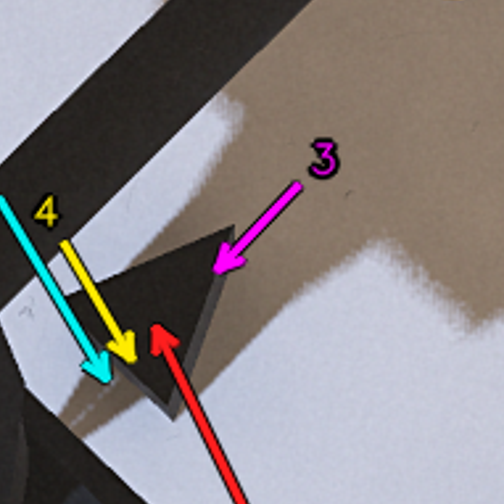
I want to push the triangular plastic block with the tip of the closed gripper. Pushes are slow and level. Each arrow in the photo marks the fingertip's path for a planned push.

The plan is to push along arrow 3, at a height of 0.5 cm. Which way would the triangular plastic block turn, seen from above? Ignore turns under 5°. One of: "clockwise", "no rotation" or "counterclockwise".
no rotation
